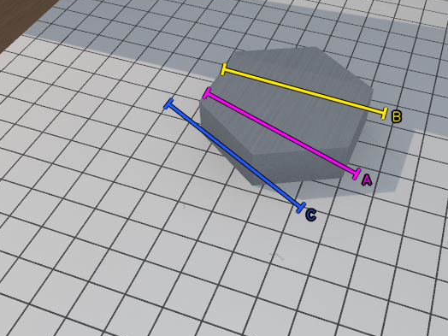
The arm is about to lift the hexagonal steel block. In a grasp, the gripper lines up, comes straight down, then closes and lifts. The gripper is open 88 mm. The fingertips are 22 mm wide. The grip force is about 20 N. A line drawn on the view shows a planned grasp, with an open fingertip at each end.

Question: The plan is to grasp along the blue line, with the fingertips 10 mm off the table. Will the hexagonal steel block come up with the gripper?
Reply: No
